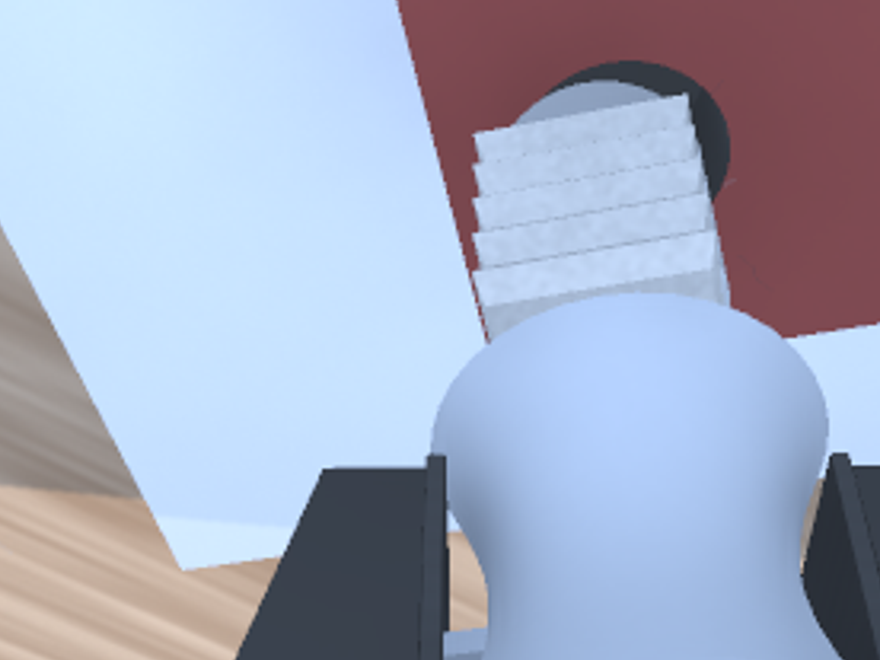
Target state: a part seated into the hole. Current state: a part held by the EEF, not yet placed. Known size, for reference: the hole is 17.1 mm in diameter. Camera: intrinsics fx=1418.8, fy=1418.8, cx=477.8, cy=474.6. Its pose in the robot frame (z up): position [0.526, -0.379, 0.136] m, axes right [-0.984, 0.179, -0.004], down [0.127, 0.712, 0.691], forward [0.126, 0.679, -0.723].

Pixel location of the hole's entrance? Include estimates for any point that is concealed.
(622, 159)
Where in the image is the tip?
(598, 170)
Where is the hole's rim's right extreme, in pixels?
(730, 144)
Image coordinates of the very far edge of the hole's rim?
(632, 248)
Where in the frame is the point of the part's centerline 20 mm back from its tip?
(614, 325)
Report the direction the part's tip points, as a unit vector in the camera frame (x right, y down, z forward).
[0.00, -0.69, 0.72]
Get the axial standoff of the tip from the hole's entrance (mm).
1
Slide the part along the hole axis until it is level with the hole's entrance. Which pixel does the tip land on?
(597, 160)
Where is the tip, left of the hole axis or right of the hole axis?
left
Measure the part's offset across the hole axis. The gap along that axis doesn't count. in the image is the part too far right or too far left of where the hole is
too far left
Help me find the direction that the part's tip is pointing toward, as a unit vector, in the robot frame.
[0.00, 0.00, -1.00]
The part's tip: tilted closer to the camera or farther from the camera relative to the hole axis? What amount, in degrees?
0.0°
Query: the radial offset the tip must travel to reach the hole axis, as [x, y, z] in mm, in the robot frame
[-2.0, 0.3, 0.0]
